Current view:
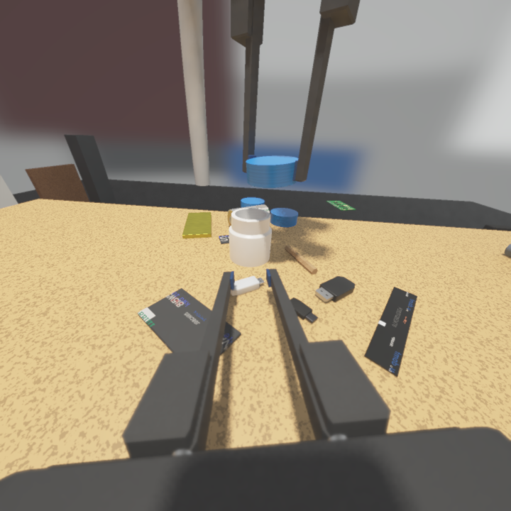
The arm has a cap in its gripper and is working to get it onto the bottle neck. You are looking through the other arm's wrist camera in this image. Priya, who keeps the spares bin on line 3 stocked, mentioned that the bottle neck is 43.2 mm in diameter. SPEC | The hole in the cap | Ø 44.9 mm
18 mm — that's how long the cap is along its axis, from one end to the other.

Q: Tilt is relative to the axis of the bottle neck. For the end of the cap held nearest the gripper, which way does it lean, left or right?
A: left

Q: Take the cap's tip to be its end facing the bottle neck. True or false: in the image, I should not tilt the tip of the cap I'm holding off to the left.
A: False

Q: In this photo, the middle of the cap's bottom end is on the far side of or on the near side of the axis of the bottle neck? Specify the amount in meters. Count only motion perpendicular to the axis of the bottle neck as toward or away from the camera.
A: Unclear from this view: somewhere between 0.0190 m to the near side and 0.0050 m to the near side. A closer look or another angle would help.

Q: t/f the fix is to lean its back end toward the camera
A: false
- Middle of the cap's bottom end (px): (271, 181)
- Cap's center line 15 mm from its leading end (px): (271, 164)
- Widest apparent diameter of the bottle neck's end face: 38 px
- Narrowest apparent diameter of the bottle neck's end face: 13 px
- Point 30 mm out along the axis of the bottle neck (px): (251, 185)
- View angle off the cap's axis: 76 degrees
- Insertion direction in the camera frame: [-0.04, 0.85, 0.52]
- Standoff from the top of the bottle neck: 0.0366 m
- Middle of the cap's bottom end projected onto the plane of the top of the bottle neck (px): (269, 217)
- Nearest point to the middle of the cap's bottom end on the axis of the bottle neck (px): (251, 178)
